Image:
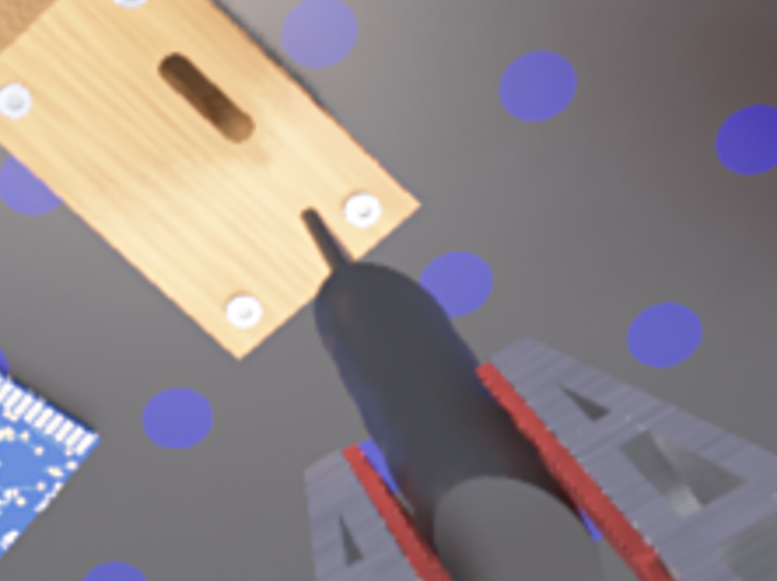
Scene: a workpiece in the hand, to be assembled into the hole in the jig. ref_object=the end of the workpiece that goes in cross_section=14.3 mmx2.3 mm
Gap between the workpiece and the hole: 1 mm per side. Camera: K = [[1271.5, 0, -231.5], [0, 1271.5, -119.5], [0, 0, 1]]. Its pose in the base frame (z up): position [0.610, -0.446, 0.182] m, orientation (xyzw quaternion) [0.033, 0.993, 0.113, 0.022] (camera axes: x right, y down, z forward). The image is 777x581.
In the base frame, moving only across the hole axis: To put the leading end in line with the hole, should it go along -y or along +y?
-y

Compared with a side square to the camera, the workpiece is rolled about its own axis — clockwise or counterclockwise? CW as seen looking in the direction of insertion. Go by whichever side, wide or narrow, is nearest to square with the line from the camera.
counterclockwise

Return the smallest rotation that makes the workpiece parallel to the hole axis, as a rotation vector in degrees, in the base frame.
[4, -3, 0]

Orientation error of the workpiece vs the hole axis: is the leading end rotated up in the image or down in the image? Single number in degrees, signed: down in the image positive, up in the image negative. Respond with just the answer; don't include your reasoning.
-3.8

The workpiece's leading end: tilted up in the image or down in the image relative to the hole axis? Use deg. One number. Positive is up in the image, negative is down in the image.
3.8

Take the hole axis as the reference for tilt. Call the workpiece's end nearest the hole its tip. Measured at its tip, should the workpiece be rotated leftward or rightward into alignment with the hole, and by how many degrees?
Leftward, 3.1°

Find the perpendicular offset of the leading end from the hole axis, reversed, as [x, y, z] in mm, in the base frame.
[8.7, -10.3, 0.0]

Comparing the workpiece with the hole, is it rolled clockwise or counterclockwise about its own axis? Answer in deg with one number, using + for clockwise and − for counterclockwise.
7.6

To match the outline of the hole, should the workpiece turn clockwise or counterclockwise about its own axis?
counterclockwise

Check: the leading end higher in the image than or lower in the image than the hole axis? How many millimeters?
9.6 mm lower

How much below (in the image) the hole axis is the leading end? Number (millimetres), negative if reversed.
9.6
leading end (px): (337, 250)
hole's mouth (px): (206, 98)
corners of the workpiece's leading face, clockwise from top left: (296, 214), (313, 204), (377, 285), (361, 295)
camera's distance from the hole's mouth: 17.7 cm
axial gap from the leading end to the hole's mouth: 21.2 mm
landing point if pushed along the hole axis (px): (273, 168)
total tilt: 4.9°
